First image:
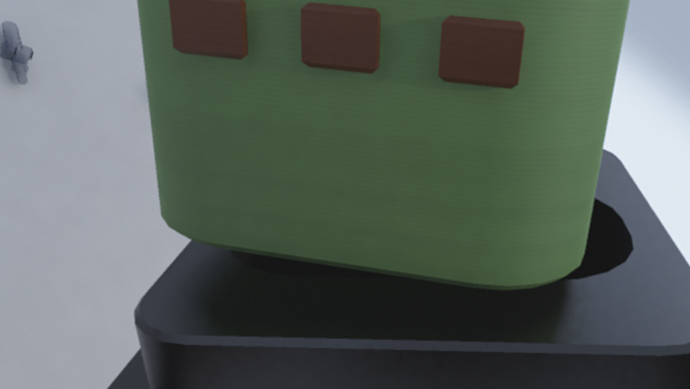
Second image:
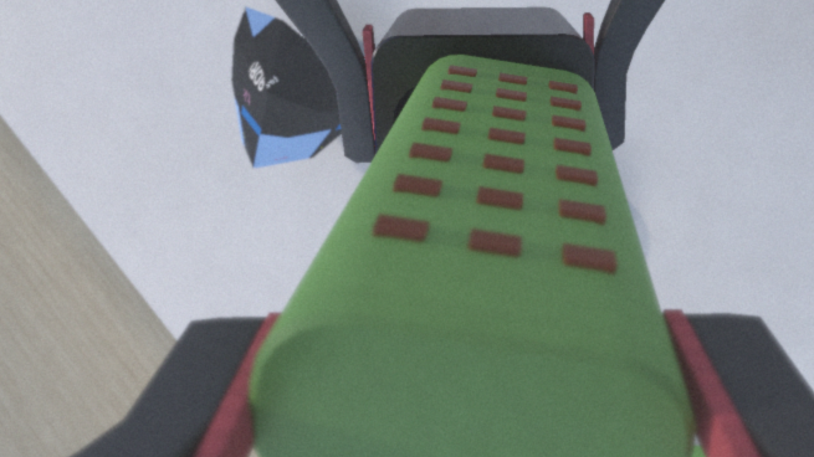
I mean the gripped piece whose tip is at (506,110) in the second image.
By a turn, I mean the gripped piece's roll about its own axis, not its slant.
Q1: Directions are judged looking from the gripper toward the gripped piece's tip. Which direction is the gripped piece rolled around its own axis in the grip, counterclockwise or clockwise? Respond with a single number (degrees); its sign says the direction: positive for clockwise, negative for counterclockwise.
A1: 8.6

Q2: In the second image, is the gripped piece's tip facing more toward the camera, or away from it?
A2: away
